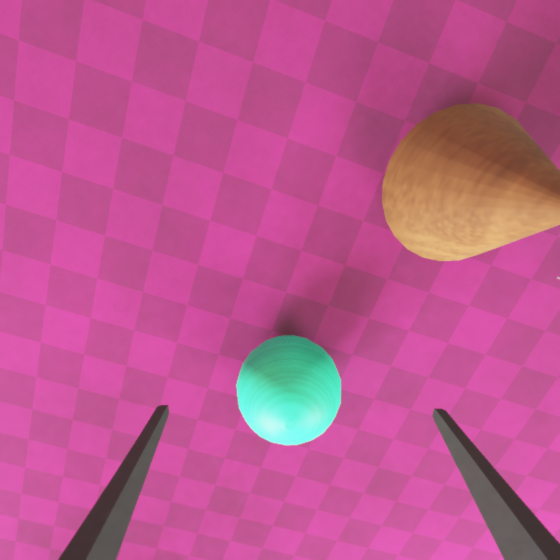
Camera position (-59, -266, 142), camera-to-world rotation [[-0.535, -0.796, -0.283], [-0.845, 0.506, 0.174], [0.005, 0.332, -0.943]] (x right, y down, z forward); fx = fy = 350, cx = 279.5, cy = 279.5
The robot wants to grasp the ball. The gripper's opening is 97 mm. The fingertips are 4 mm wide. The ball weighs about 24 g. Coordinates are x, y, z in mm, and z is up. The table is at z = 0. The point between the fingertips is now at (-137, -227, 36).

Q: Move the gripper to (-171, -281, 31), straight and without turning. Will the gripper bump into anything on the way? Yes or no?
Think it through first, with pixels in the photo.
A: Path of the gripper's tip: (301, 410) to (466, 397)
Height above the table: 36 mm to 31 mm
After 28 mm, a finger hits the ball at (245, 405).
Answer: Yes

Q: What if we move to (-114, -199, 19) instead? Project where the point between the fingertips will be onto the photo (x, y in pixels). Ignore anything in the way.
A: (211, 371)

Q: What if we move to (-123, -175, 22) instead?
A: (177, 417)
